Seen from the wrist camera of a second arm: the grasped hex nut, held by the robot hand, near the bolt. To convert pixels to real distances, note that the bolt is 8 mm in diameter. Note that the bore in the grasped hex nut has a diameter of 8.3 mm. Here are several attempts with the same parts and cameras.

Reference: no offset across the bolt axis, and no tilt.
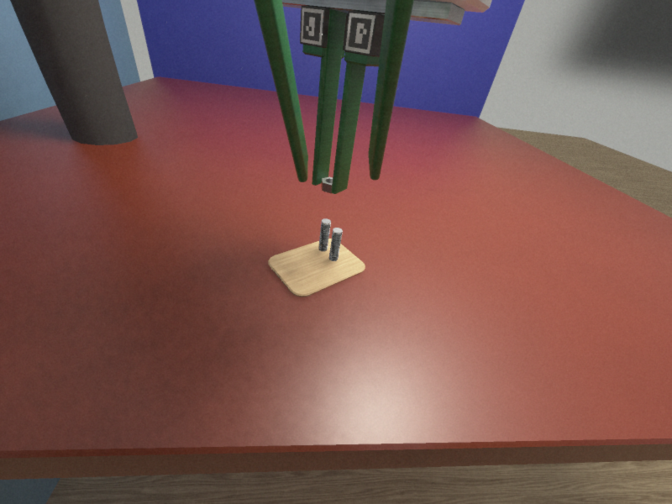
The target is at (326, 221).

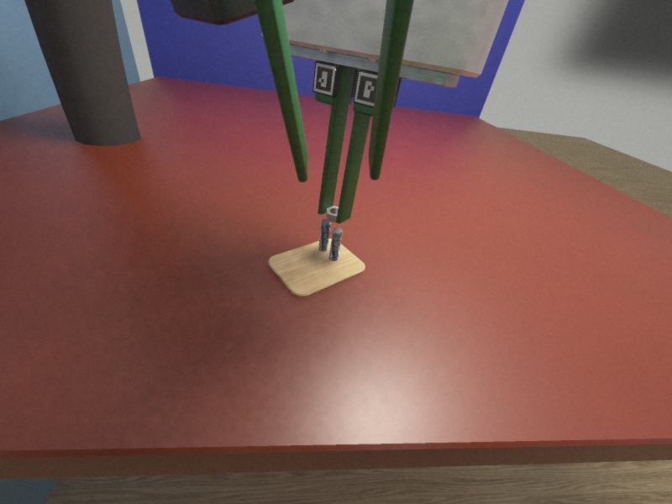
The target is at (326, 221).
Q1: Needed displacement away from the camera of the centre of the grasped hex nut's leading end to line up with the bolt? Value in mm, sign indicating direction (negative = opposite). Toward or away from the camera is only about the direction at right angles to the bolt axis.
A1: -1.7
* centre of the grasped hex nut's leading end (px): (334, 217)

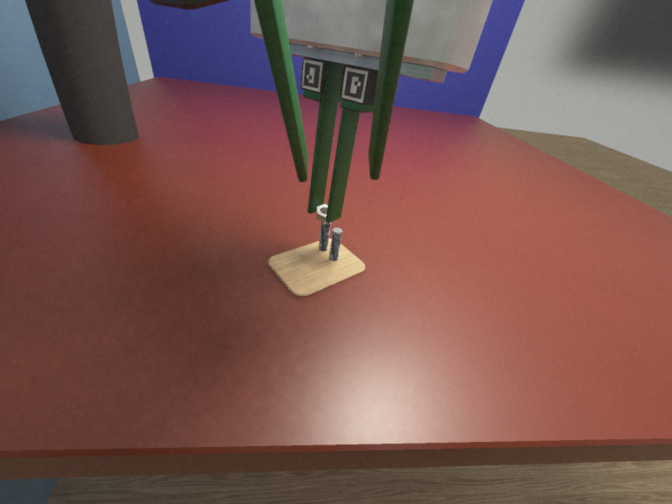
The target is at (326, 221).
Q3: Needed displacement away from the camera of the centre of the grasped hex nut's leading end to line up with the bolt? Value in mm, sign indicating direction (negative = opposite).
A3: 0.7
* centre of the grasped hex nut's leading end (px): (324, 216)

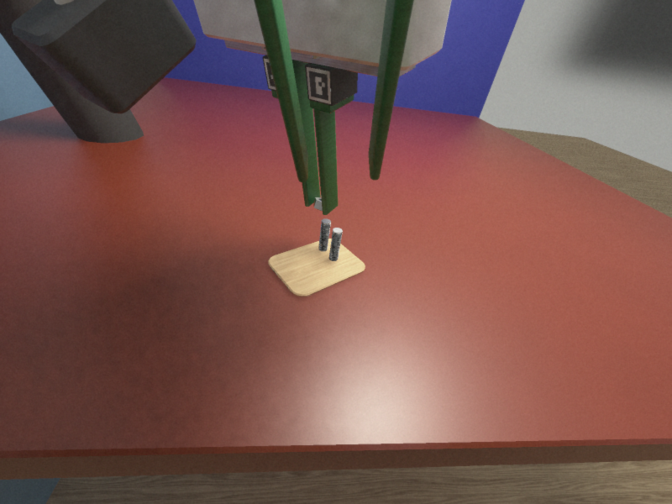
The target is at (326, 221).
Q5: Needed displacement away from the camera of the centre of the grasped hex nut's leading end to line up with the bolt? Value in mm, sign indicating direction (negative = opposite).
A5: -4.0
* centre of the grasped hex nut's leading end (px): (321, 208)

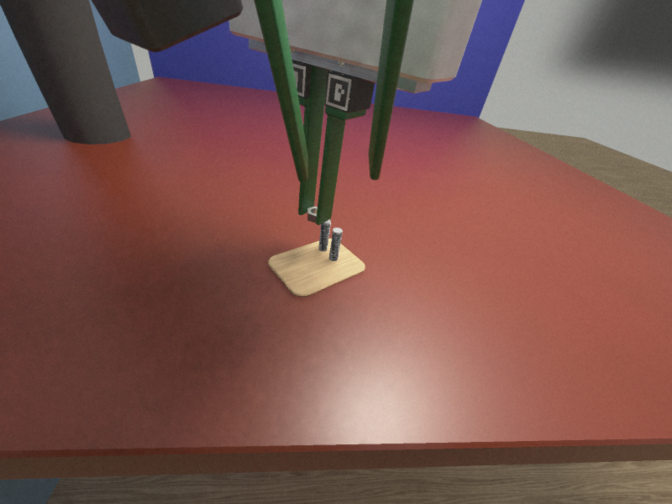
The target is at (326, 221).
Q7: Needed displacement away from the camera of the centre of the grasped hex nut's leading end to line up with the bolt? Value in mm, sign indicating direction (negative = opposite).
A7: 1.3
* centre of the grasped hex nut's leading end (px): (315, 218)

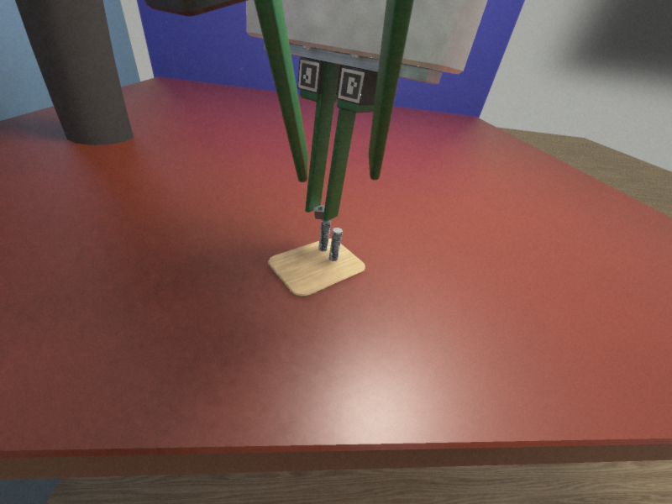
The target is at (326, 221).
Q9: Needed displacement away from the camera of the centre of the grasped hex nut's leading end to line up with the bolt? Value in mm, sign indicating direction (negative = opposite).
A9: -0.8
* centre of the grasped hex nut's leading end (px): (322, 216)
